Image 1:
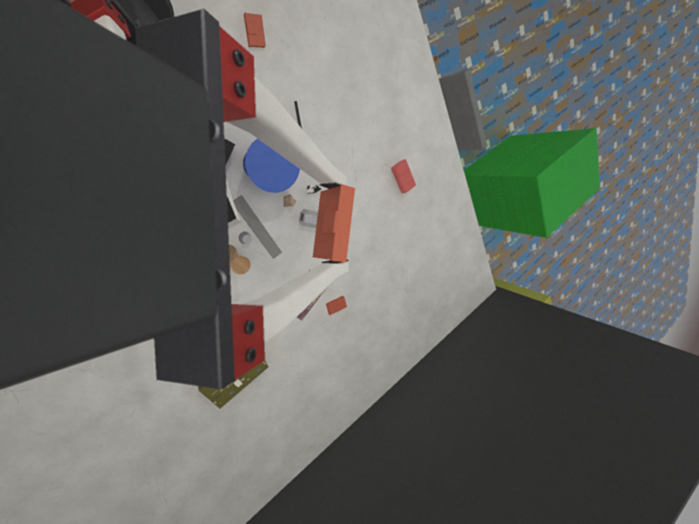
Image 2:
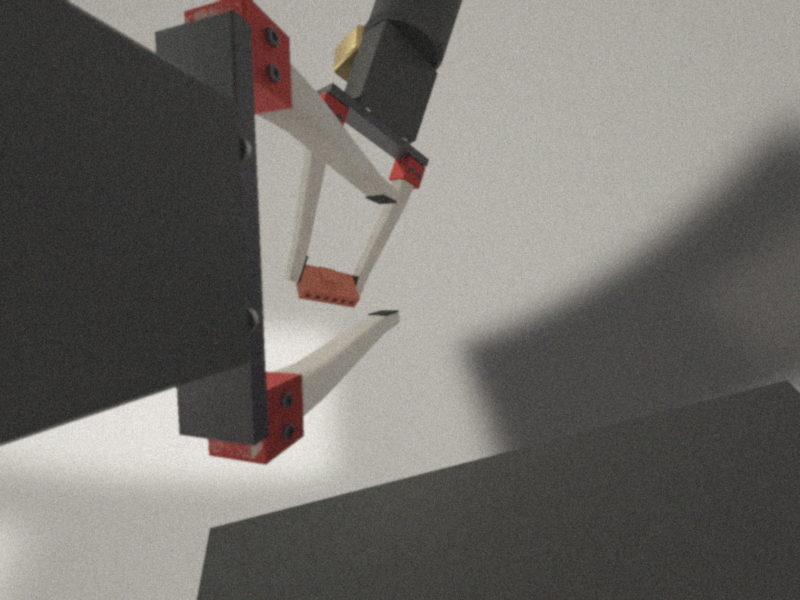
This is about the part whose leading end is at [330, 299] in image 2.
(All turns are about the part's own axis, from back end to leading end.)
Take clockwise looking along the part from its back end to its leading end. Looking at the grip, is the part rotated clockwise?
yes
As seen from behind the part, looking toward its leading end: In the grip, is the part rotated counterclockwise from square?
no
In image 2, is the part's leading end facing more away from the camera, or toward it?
toward
